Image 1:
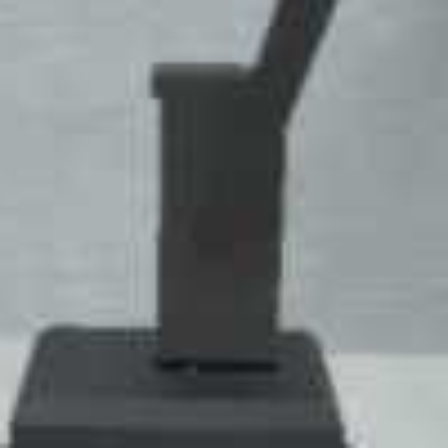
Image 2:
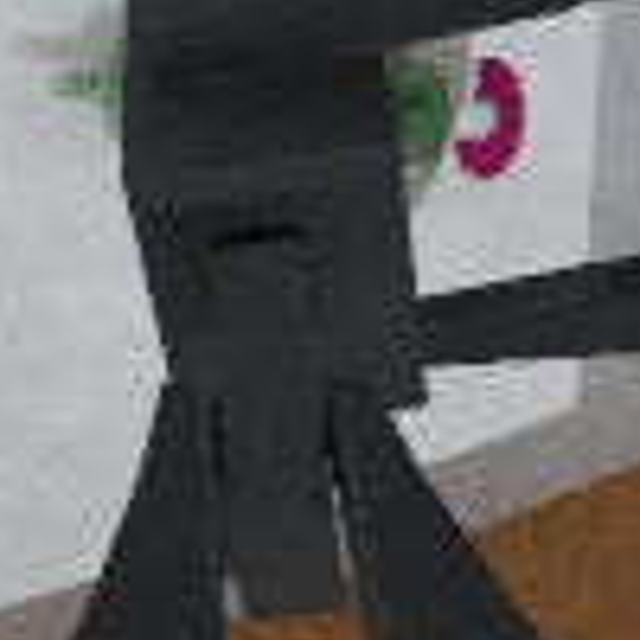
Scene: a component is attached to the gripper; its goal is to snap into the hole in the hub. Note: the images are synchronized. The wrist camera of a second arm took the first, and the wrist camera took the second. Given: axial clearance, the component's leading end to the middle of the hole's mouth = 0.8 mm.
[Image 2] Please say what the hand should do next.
It's lined up and straight, so slide it straight in.

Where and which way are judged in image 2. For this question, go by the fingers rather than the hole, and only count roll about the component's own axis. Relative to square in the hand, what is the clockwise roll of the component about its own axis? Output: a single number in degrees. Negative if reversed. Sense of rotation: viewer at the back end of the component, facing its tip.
-10
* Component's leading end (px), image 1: (215, 349)
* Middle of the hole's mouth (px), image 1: (215, 357)
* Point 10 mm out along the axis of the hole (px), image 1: (218, 258)
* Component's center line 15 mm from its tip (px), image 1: (220, 198)
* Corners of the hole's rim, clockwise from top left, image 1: (154, 342), (274, 344), (279, 372), (153, 370)
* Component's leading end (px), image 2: (266, 293)
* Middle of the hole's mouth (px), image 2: (266, 287)
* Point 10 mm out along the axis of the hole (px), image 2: (273, 376)
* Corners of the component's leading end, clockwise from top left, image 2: (213, 245), (299, 233), (317, 339), (234, 350)
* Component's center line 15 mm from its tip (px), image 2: (277, 432)
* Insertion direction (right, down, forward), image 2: [0.01, -0.50, 0.87]
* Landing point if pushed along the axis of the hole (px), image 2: (265, 287)
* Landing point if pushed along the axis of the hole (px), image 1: (215, 357)
